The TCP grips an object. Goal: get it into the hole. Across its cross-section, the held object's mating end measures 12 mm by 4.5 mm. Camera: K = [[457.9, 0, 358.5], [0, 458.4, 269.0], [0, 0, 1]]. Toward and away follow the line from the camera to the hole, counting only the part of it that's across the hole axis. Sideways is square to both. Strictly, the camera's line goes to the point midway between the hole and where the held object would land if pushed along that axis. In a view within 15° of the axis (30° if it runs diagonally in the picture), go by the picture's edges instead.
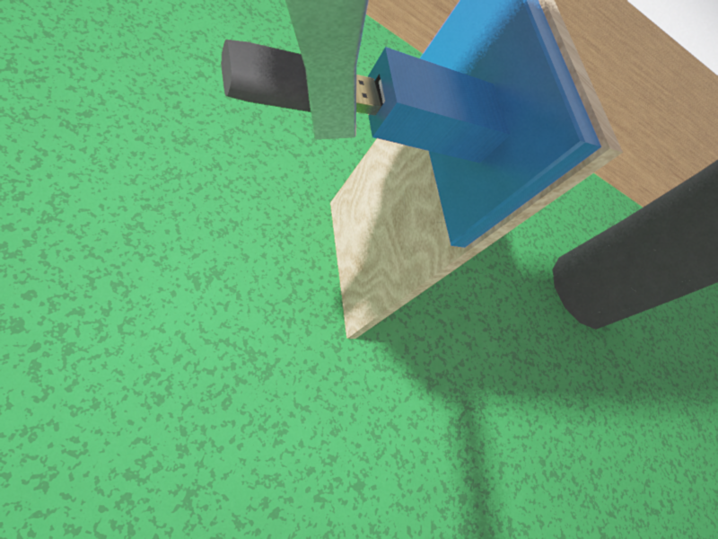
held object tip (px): (374, 96)
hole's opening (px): (378, 92)
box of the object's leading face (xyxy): [368, 77, 382, 116]
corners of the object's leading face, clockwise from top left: (374, 77), (382, 106), (375, 116), (368, 87)
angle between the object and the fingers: 65 degrees
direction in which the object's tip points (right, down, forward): [0.88, -0.01, 0.48]
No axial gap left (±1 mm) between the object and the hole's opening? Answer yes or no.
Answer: yes
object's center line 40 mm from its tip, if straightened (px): (255, 63)
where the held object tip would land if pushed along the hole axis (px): (376, 97)
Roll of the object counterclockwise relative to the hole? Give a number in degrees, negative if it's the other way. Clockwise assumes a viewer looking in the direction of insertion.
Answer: -1
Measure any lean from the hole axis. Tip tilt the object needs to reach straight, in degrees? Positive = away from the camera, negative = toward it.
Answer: -4°
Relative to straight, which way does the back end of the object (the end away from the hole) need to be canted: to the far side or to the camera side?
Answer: Far side
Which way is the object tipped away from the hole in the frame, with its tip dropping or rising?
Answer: rising
